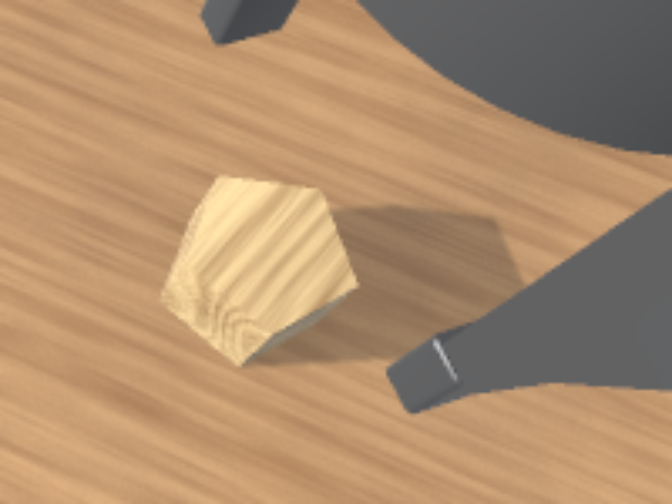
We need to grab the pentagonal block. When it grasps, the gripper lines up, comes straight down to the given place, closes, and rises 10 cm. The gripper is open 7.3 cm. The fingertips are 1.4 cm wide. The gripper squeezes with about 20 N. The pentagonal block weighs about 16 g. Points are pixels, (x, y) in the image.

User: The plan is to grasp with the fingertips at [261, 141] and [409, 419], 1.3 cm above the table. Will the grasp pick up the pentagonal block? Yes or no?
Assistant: Yes
